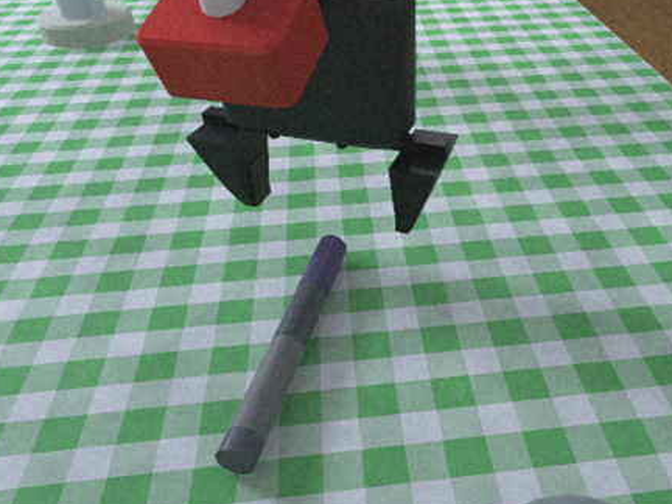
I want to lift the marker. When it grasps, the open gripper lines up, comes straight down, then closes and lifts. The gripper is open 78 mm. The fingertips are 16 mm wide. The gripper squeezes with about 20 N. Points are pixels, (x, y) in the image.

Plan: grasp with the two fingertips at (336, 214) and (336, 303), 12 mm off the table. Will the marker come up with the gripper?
No
